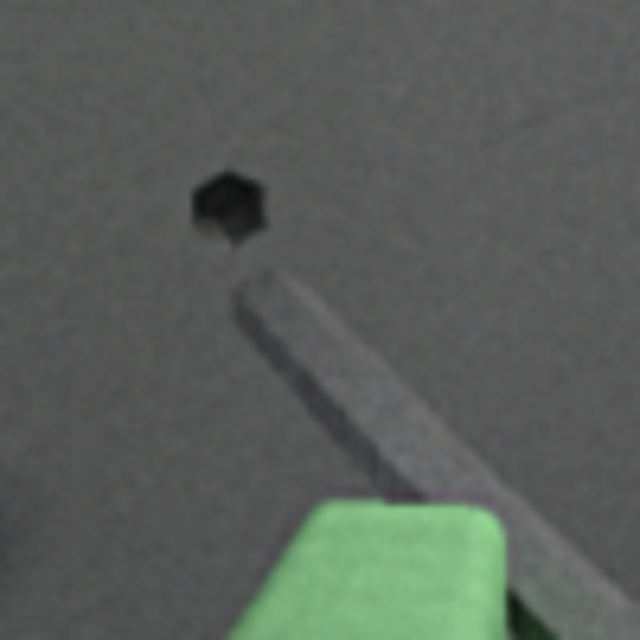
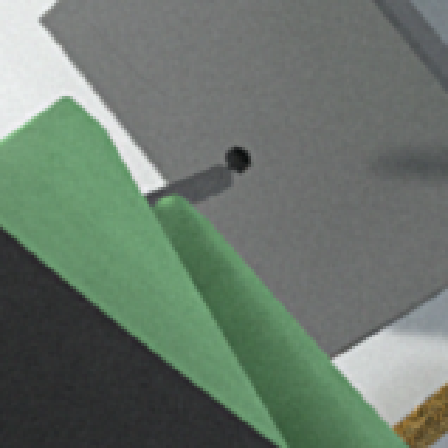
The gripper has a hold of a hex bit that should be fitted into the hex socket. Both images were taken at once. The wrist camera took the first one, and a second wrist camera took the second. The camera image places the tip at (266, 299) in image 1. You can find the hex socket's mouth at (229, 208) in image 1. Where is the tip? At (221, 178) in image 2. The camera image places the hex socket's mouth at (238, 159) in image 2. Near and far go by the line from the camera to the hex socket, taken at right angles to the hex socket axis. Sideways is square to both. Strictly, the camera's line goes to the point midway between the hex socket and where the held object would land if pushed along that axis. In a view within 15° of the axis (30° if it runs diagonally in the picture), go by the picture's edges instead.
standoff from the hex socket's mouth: 11.5 mm
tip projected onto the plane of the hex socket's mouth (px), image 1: (229, 232)
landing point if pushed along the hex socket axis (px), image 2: (244, 155)
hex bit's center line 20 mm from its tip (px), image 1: (422, 468)
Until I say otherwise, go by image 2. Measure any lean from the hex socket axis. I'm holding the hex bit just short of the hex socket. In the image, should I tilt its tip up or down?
Up
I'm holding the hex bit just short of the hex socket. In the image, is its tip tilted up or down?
Down
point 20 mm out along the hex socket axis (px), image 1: (298, 330)
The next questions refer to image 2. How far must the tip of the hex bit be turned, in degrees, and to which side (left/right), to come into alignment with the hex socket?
3 degrees, left
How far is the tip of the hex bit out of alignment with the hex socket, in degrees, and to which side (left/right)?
3 degrees, right
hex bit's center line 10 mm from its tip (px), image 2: (195, 189)
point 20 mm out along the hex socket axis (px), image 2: (194, 201)
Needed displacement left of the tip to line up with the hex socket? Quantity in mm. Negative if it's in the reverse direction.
+1.1
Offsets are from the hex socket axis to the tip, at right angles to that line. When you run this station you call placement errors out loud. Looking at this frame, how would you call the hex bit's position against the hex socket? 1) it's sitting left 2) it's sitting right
2
